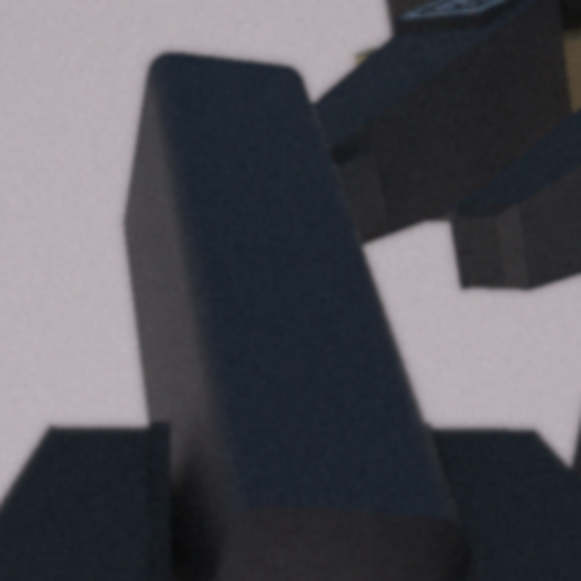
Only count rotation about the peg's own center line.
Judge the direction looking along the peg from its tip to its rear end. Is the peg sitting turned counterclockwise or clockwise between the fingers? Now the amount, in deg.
counterclockwise, 9°
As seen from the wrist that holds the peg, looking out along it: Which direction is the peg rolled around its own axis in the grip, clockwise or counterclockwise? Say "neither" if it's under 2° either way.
clockwise
